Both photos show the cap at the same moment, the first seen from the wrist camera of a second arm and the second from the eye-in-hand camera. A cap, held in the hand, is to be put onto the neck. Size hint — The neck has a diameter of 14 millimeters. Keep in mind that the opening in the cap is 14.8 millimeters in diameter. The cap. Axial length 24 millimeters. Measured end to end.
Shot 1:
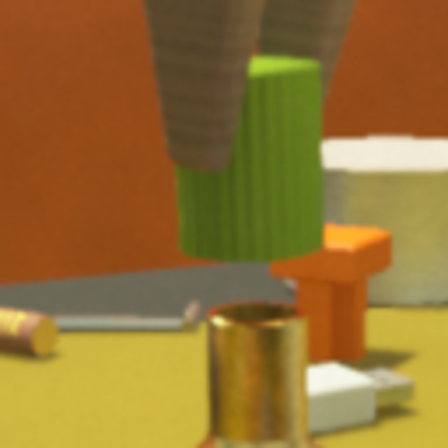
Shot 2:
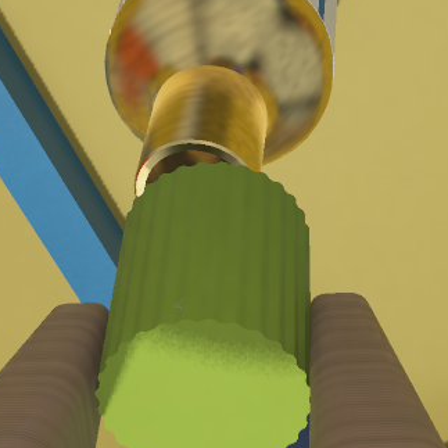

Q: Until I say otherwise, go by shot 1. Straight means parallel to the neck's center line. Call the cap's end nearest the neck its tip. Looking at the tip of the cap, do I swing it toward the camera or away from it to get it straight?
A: Toward
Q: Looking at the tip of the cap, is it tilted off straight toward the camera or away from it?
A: Away
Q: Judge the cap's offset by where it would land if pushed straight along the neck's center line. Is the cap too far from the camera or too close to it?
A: Too close to the camera, by 3.7 mm.
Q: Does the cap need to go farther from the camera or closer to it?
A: Farther from the camera, by 3.7 mm.
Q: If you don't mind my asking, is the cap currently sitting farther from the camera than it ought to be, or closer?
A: closer
